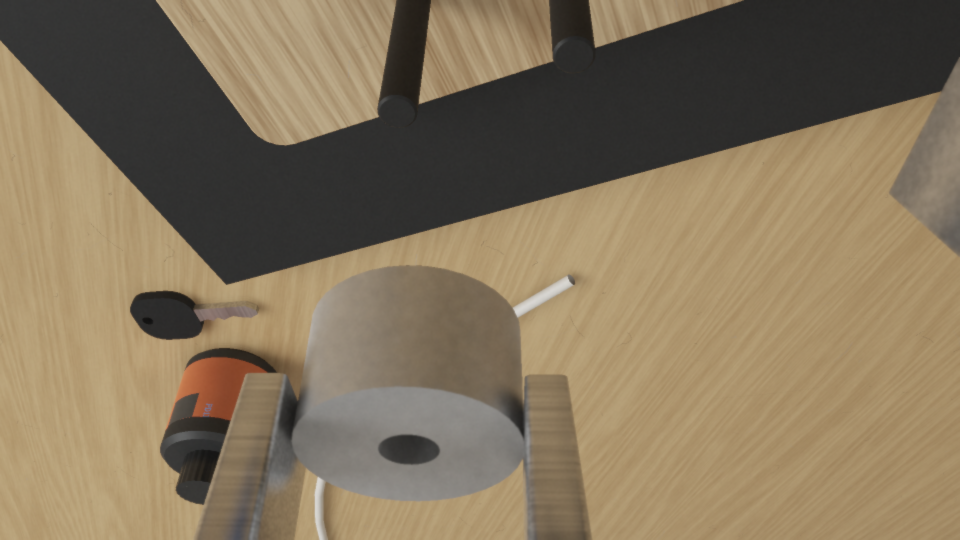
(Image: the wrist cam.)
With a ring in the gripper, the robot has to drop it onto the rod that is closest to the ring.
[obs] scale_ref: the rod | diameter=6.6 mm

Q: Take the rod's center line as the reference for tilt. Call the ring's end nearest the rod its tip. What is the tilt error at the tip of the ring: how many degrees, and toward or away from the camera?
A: 2° toward the camera

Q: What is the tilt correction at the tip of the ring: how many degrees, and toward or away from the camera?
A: 2° away from the camera

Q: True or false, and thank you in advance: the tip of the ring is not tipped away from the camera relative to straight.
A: True

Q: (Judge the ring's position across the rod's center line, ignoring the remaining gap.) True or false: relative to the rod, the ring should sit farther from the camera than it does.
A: False

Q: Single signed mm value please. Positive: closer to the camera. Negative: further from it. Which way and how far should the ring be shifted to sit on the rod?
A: 3

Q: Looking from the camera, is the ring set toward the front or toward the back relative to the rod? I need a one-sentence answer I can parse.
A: It is set toward the back.

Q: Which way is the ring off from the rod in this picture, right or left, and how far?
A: Right, 7 mm

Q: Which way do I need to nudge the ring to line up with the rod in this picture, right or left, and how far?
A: Left, 7 mm

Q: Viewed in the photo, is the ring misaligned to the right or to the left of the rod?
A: Right
